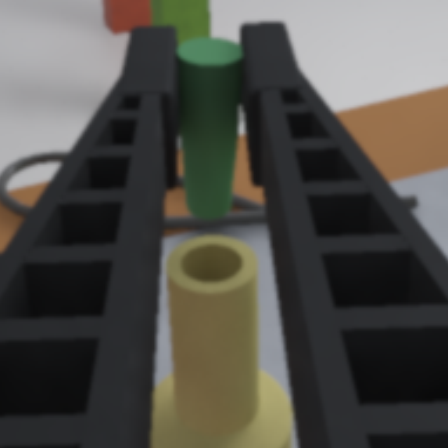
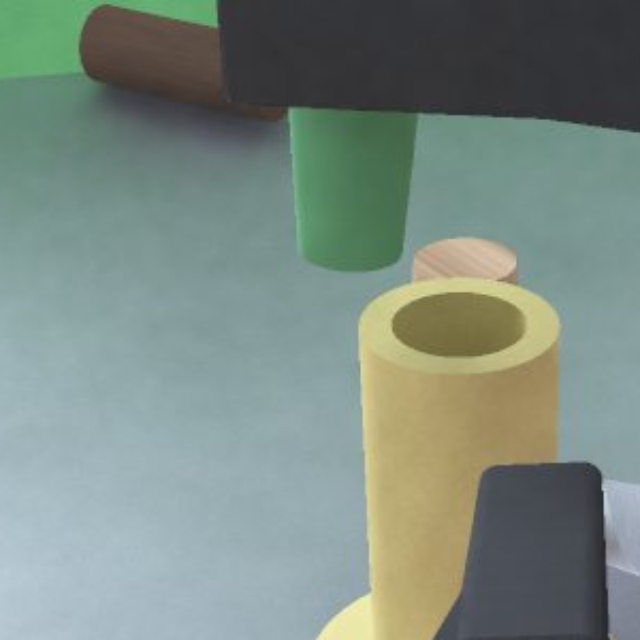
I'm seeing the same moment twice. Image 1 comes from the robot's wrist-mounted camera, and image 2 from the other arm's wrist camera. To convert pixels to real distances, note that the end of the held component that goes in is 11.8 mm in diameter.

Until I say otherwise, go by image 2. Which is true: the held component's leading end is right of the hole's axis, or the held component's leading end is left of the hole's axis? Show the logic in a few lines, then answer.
Bottom at (350, 250), hole at (459, 324)
Gap along the axis ≈ 7.1 mm
Pushed straight in, it lands at (353, 320)
Its miss has a component of 105.4 px left
Scale that way ≈ 10.88 px/mm
Offset = 105.4 / 10.88 = 9.7 mm
So: left

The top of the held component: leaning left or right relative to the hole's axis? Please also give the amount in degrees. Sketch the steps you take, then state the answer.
Bottom at (350, 250)
10 mm back along its center line: (352, 145)
If it were straight, that would be at (345, 146)
The difference has a component of 7.4 px right
At about 11.5 px/mm, that's 7.4 / 11.5 = 0.6 mm
Its top leans asin(0.6 / 10) = 3° that way, so its bottom points left
So: 3° right
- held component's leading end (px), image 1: (208, 205)
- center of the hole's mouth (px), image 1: (211, 262)
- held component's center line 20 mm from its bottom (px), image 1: (209, 121)
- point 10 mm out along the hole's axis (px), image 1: (209, 220)
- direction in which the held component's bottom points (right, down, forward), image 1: [-0.01, 0.90, 0.44]
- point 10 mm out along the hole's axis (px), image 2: (458, 225)
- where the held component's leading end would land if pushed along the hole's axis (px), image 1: (209, 234)
